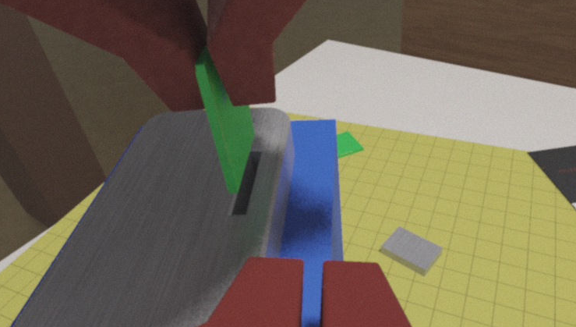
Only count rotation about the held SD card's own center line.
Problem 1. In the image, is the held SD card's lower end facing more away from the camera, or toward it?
away

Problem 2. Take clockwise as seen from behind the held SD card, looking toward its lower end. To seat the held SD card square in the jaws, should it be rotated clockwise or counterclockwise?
counterclockwise
